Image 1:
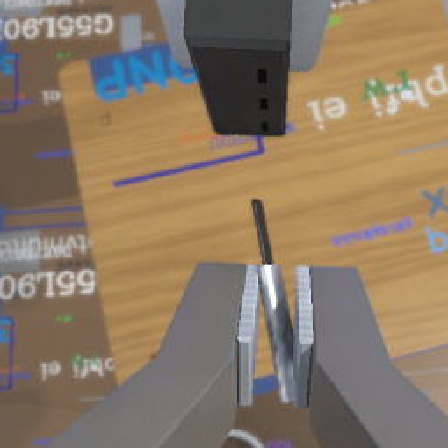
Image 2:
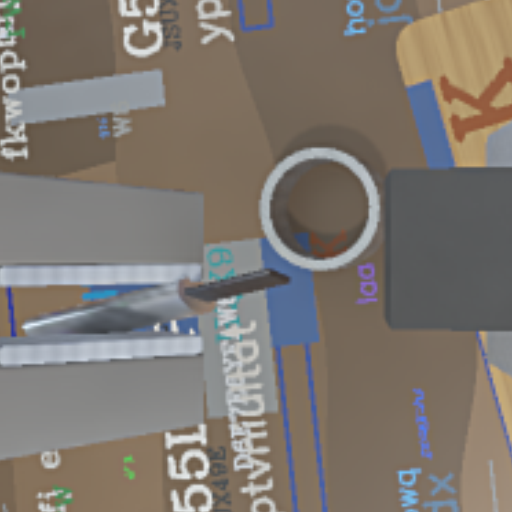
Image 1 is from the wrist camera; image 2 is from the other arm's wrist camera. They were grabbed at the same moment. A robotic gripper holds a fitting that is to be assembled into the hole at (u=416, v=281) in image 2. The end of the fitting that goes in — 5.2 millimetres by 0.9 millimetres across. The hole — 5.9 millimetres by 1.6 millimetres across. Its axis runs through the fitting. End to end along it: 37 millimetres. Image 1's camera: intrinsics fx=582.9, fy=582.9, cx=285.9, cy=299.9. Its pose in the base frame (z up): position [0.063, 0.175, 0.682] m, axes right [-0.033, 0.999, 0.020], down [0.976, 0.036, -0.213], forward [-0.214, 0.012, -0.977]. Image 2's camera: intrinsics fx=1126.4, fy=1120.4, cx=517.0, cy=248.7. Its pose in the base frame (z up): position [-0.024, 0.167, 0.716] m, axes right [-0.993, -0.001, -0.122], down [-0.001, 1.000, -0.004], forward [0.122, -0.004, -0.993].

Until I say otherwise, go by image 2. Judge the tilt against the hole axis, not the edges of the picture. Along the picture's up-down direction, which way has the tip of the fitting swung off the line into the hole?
Upward
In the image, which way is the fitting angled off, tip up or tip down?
Tip up
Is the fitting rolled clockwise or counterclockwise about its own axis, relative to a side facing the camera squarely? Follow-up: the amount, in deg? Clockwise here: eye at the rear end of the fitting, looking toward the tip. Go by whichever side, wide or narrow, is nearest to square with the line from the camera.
Hard to tell from this view: probably between 16.0° counterclockwise and 47.0° counterclockwise. A closer look or another angle would help.
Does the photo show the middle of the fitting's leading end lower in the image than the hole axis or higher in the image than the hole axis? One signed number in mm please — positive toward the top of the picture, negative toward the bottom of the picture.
+0.6
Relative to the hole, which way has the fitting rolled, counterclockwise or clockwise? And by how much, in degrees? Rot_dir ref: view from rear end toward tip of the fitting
Hard to tell from this view: somewhere between 8.0° counterclockwise and 39.0° counterclockwise. I'd look again from closer, or from another side.
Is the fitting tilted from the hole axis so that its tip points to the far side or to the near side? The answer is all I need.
Near side
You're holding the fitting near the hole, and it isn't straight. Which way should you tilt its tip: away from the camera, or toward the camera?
away
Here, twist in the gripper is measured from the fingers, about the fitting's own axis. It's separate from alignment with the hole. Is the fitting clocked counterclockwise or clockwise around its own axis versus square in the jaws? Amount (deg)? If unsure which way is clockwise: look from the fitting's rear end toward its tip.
Can't tell exactly from this view: somewhere between 2.0° counterclockwise and 33.0° counterclockwise. A closer look or another angle would help.
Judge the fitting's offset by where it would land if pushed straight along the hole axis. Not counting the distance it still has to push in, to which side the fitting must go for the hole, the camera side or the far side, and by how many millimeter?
To the camera side, 6.3 mm.
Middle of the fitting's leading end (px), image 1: (256, 199)
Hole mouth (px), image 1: (262, 76)
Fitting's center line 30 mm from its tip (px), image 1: (286, 361)
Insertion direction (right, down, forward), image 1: [0.04, -1.00, 0.06]
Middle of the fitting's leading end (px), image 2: (279, 275)
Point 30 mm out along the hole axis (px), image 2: (182, 279)
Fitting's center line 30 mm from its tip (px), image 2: (86, 322)
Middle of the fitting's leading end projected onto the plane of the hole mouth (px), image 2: (435, 276)
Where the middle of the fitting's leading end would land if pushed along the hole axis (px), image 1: (260, 91)
